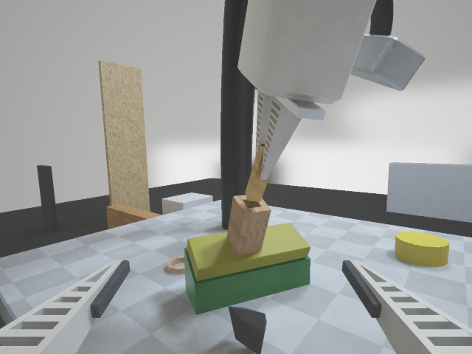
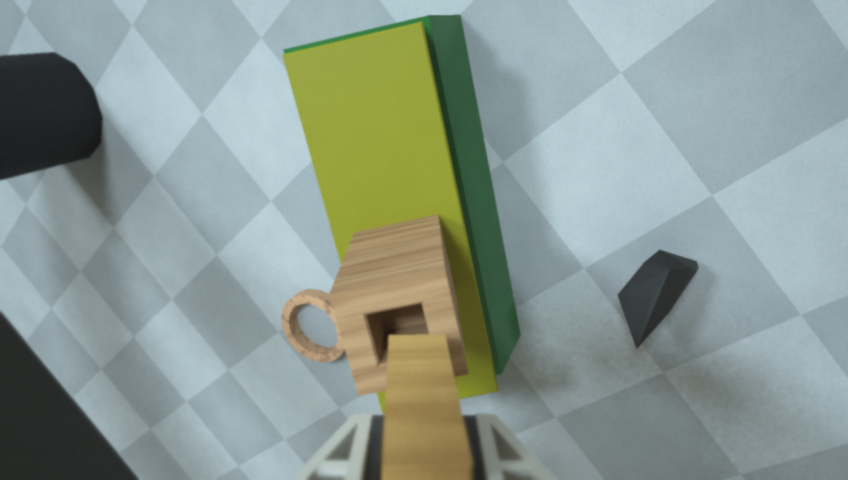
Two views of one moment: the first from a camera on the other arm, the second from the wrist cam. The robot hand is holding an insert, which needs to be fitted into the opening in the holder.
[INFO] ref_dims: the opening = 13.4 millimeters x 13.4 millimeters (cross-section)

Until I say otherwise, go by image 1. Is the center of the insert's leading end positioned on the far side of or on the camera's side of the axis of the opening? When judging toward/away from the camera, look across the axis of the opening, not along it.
Camera's side

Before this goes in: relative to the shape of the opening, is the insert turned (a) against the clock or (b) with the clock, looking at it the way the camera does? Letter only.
b

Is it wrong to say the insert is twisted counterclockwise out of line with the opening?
Yes

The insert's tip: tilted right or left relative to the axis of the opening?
Left

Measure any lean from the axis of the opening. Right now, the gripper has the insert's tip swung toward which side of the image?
Left

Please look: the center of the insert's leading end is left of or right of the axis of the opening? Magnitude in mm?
0 mm
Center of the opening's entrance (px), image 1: (251, 202)
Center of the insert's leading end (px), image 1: (252, 197)
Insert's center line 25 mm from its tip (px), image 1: (260, 174)
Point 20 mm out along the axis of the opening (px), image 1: (255, 184)
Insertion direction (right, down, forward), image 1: [-0.14, 0.86, 0.49]
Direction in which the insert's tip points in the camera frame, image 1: [-0.23, 0.84, 0.50]
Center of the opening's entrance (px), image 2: (400, 335)
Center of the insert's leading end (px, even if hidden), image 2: (417, 360)
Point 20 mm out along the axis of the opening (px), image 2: (396, 380)
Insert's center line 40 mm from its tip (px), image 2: (424, 467)
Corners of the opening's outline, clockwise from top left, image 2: (365, 315), (421, 304), (433, 354), (379, 365)
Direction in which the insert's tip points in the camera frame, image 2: [-0.04, -0.20, 0.98]
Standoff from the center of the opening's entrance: 9 mm
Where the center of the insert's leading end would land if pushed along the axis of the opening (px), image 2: (417, 341)
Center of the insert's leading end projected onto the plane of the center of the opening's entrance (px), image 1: (251, 205)

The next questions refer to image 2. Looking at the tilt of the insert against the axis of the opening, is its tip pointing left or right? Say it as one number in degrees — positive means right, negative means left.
-2

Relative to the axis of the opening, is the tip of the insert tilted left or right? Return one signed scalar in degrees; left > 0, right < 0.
2
